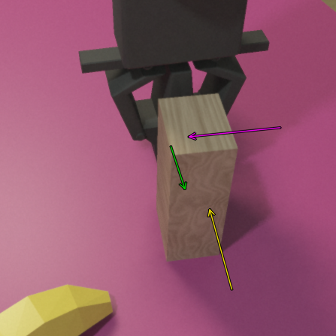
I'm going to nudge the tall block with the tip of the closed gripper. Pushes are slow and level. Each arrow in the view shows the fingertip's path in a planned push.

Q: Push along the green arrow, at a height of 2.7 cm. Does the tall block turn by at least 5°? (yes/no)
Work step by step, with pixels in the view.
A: The push goes from (170, 146) to (184, 189).
In the view, it goes mostly down.
The center of mass is at (190, 182). Projected to the push's height, it's at (189, 201).
The push's line passes through the center of mass.
Pushing down, through the center of mass, slides it with almost no turn.
Answer: no
